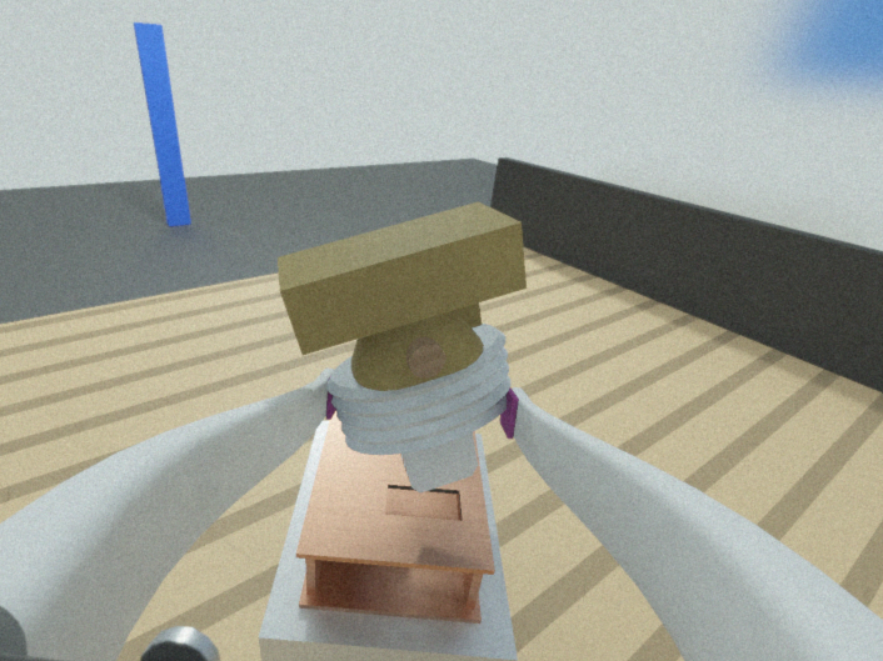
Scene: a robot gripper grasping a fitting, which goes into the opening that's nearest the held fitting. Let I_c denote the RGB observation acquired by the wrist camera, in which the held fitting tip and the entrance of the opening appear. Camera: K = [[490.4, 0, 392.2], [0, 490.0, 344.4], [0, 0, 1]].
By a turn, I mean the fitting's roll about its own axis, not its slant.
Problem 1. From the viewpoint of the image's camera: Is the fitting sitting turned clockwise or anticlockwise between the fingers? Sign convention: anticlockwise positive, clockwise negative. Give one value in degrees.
18.3

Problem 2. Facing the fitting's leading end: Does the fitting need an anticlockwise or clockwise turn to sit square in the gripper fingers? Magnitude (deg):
anticlockwise, 18.3 degrees

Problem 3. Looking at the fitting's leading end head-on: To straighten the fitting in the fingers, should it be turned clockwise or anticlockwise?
anticlockwise
